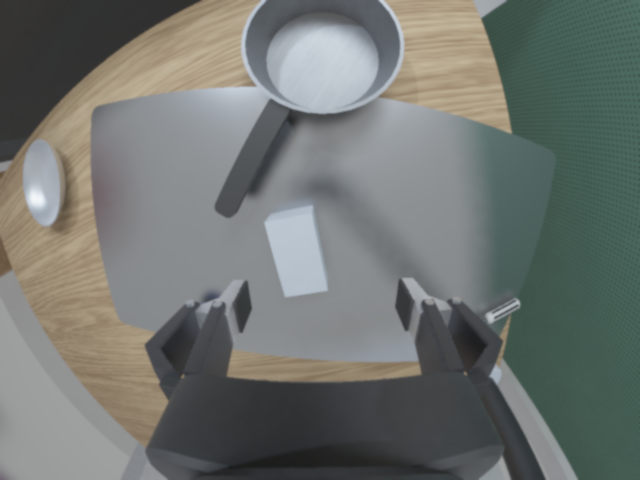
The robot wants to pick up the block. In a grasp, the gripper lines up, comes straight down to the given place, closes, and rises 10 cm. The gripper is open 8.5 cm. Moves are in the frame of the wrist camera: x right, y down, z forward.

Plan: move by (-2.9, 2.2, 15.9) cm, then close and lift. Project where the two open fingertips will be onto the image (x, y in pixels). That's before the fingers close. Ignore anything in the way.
(262, 285) and (333, 285)

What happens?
It's held firmly, and lifts cleanly.

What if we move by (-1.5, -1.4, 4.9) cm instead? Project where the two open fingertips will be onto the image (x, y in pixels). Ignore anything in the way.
(247, 262) and (359, 262)

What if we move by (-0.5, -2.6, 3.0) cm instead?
(253, 248) and (377, 246)

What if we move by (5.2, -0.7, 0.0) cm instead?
(340, 283) and (472, 277)

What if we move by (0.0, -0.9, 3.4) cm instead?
(262, 272) and (383, 271)
